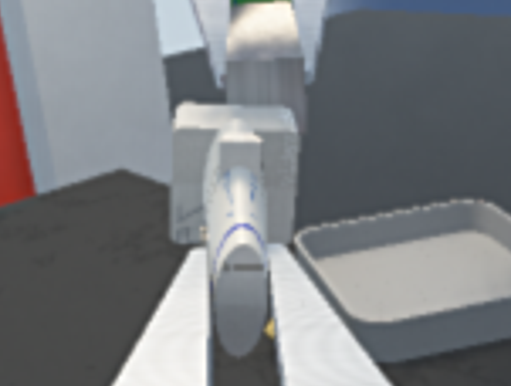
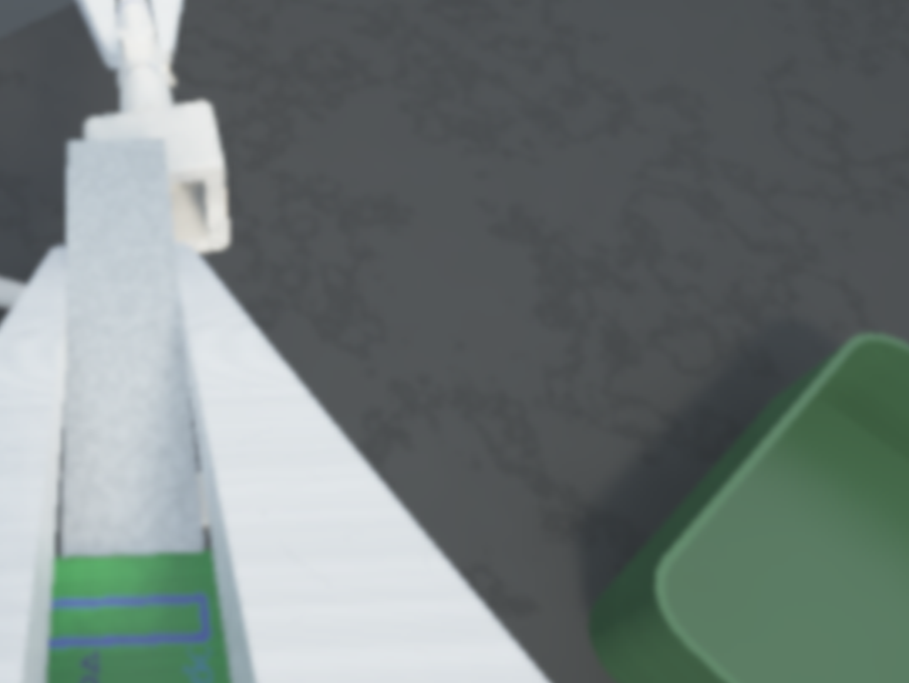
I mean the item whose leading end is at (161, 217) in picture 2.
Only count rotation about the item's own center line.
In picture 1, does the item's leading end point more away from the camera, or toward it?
away
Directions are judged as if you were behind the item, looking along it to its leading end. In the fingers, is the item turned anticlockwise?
no
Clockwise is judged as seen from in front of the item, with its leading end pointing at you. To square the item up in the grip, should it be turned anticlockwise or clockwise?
clockwise
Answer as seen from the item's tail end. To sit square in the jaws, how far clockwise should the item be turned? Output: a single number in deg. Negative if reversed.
-5.9
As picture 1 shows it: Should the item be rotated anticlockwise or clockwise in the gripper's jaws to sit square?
anticlockwise
